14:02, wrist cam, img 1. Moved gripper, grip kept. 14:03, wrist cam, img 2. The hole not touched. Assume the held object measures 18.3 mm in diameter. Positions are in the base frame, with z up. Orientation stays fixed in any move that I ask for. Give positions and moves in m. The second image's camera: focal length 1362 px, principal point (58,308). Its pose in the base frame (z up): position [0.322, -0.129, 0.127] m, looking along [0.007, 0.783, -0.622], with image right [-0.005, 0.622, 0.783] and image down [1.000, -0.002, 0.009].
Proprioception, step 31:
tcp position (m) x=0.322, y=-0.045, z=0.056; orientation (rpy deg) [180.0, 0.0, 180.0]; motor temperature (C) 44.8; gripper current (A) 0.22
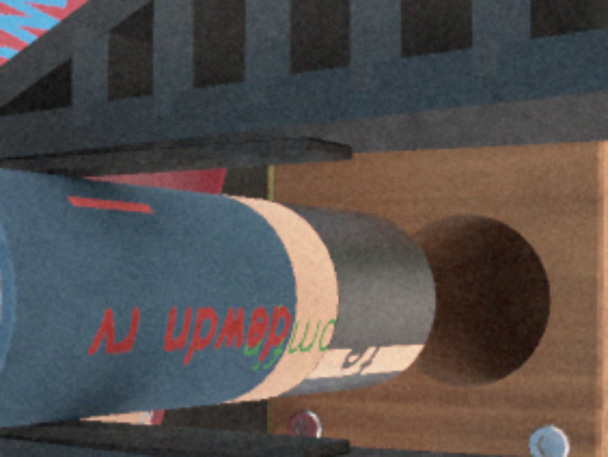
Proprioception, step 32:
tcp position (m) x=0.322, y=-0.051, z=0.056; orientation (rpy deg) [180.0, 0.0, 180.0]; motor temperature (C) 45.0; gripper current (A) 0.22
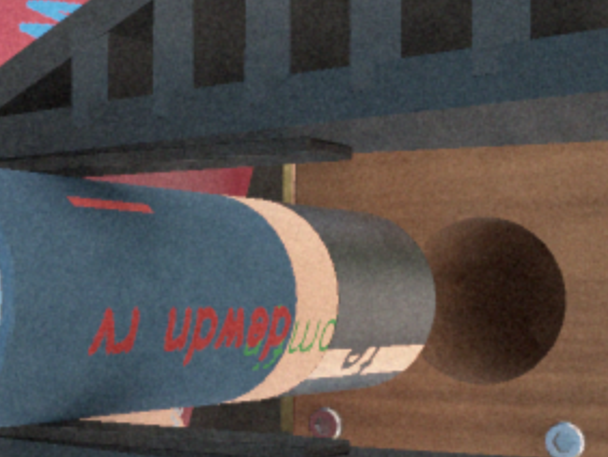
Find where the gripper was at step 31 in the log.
x=0.322, y=-0.045, z=0.056
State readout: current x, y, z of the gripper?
x=0.322, y=-0.051, z=0.056
